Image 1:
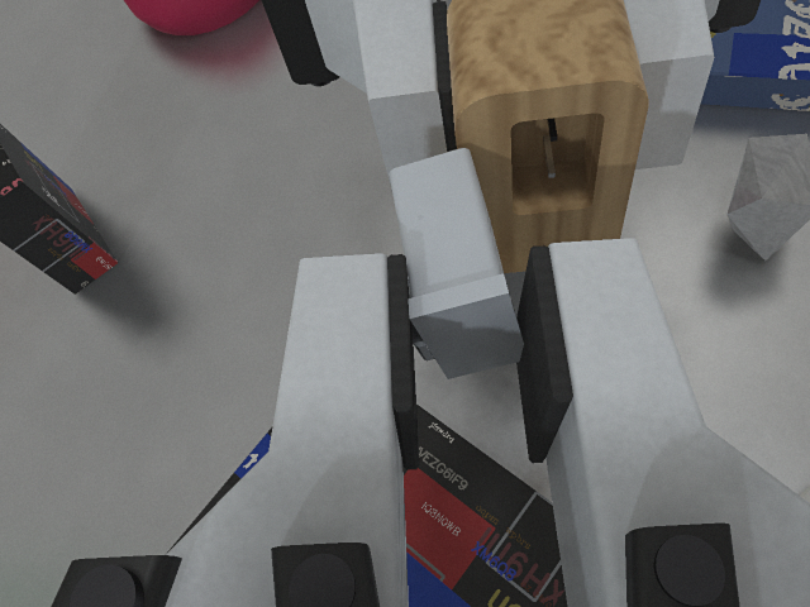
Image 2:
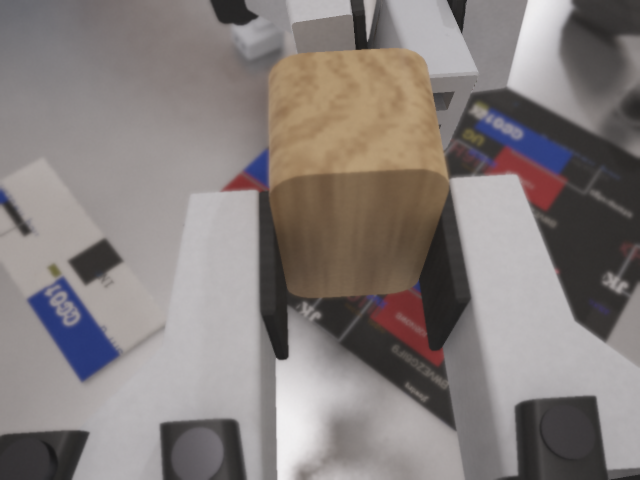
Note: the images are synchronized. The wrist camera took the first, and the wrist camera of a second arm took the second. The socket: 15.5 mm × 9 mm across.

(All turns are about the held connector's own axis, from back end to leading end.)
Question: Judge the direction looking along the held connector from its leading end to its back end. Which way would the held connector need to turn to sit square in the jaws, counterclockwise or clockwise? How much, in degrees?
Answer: counterclockwise, 12.4°
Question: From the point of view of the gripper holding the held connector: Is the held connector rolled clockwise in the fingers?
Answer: no
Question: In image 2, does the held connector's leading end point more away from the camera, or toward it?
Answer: toward
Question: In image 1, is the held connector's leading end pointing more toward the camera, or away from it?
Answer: away
